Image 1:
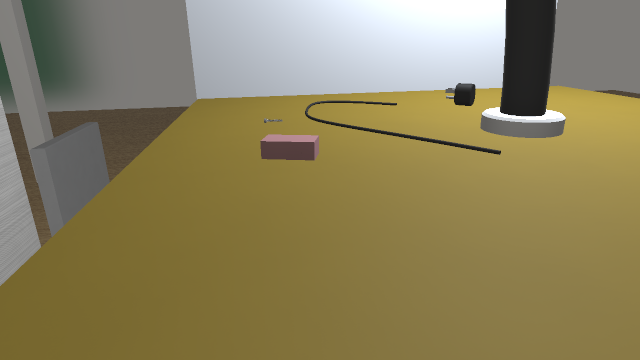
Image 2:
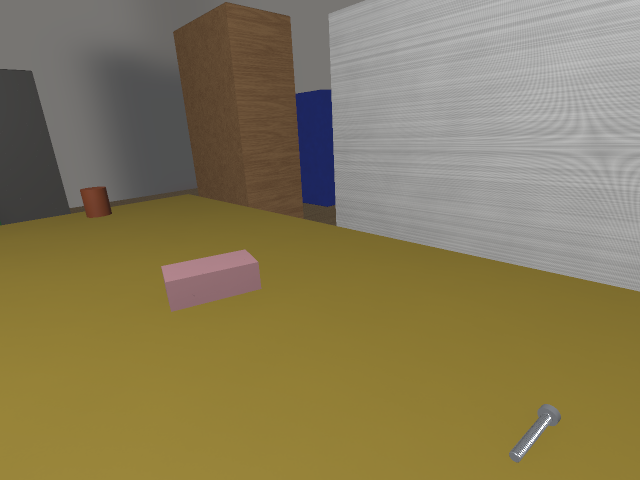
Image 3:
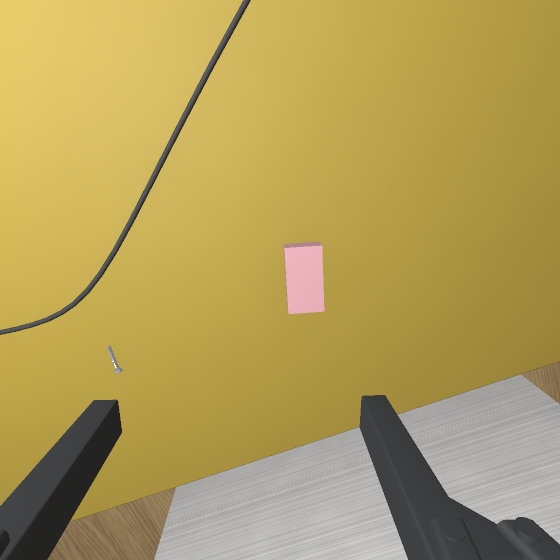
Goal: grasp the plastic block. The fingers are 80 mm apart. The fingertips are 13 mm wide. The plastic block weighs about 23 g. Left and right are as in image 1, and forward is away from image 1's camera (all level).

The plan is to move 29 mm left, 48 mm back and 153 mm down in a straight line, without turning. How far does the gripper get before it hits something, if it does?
All the way
